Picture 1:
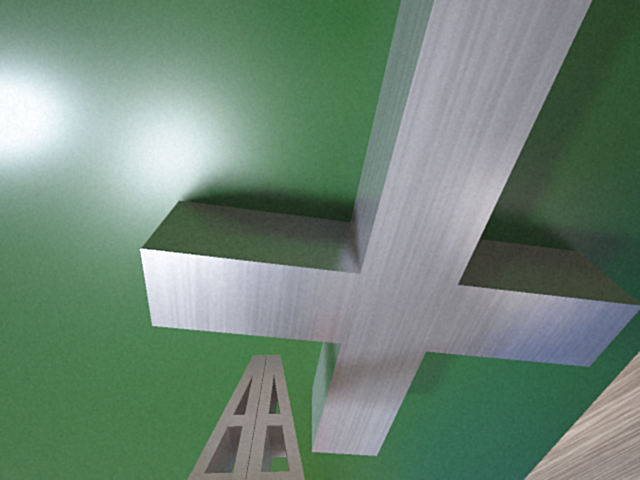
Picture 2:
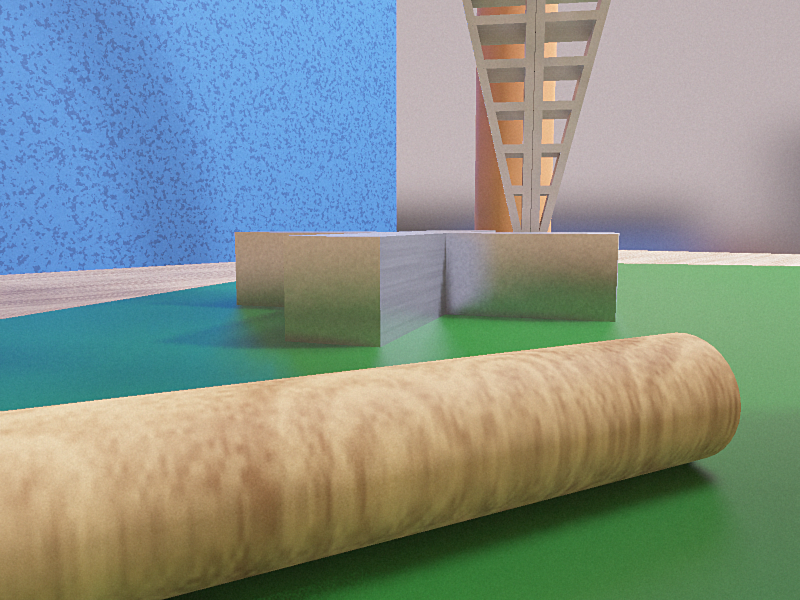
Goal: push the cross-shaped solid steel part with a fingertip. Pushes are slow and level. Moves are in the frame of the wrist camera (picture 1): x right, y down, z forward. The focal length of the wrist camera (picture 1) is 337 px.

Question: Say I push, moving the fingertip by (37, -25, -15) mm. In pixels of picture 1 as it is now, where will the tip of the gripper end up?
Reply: (375, 306)

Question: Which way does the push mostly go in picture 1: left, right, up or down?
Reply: right

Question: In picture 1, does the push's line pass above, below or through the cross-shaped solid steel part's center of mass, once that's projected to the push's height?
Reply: Through it

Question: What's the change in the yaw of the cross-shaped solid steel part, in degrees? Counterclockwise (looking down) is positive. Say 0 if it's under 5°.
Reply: 0

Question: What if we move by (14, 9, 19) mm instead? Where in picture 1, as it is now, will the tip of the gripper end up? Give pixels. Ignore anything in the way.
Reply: (307, 372)
